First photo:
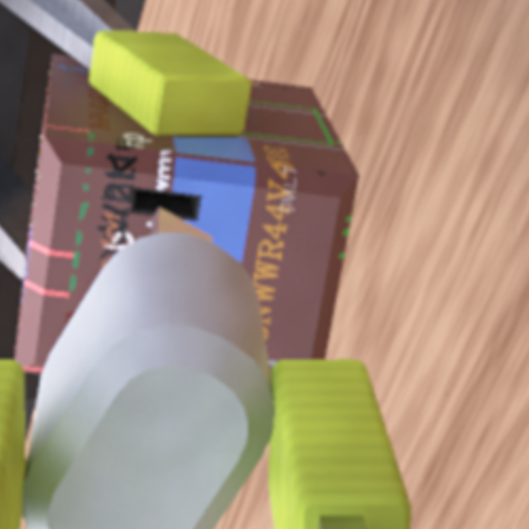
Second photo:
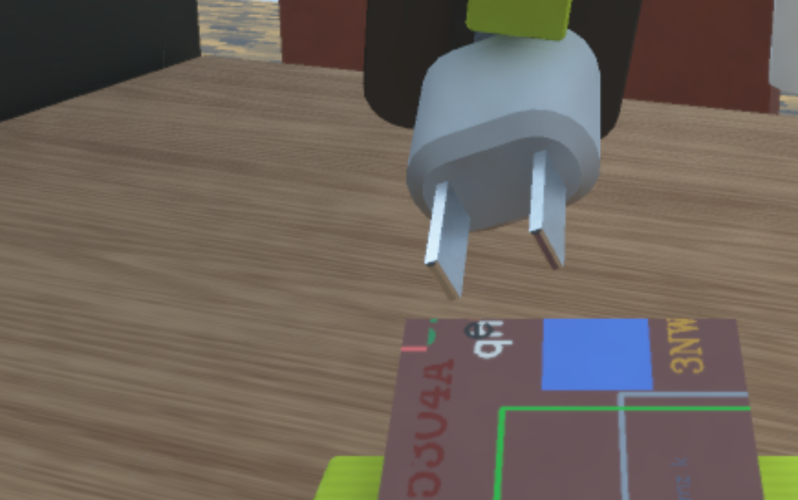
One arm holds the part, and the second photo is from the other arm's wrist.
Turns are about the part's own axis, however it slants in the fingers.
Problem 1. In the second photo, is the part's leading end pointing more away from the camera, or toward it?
Toward
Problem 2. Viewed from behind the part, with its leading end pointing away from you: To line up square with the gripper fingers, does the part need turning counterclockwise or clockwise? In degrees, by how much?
Counterclockwise, 30°
